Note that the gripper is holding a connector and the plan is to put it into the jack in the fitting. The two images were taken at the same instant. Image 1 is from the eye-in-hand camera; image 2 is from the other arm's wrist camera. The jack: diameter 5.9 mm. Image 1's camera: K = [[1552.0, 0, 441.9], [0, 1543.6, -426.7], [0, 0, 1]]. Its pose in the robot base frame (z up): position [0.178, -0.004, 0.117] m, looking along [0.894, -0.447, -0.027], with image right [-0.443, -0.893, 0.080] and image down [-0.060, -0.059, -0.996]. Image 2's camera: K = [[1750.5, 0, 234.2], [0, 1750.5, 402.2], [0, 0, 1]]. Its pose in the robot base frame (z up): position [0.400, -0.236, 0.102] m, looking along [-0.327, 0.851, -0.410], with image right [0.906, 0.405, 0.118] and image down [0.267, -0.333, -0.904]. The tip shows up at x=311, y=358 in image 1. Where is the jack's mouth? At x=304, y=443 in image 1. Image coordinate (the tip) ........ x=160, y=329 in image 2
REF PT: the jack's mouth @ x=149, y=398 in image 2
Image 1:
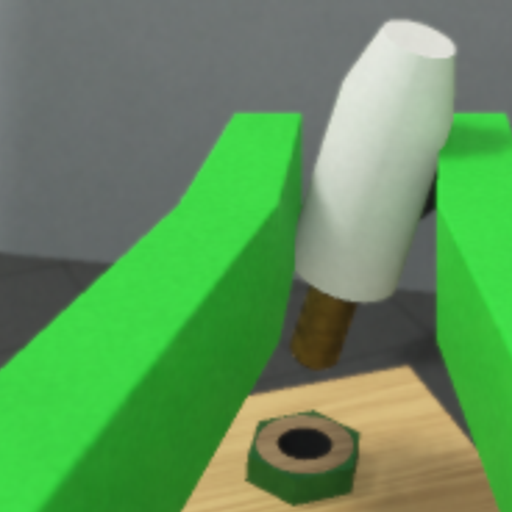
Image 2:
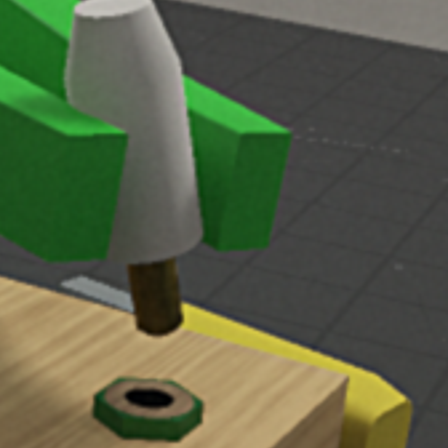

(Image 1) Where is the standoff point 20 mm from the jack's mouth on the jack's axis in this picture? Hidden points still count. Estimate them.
x=319, y=258

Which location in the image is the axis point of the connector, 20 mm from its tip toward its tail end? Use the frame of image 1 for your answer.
x=368, y=188

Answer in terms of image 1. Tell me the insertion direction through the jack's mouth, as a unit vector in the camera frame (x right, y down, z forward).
[-0.08, 1.00, 0.03]

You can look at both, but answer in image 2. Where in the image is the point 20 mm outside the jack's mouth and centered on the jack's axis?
x=167, y=233

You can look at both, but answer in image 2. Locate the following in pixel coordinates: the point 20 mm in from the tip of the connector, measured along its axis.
x=136, y=162

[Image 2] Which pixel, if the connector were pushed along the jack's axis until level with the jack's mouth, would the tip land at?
x=152, y=400

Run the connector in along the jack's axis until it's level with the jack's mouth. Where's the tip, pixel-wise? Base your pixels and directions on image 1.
x=305, y=439

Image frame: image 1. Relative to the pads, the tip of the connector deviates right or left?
Left

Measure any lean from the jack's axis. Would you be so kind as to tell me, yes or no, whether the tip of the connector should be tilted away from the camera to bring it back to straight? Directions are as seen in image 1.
No

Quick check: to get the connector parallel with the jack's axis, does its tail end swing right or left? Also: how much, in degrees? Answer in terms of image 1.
Left, 13 degrees

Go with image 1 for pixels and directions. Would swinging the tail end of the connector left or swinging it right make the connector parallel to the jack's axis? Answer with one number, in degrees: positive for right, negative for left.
-13

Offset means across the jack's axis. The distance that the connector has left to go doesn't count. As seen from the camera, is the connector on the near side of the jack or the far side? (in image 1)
far

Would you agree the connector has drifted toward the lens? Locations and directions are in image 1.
No

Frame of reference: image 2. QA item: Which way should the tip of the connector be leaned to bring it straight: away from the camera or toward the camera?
The tip should be leaned 5° toward the camera.

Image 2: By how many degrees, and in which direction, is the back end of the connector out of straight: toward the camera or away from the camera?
5°, toward the camera
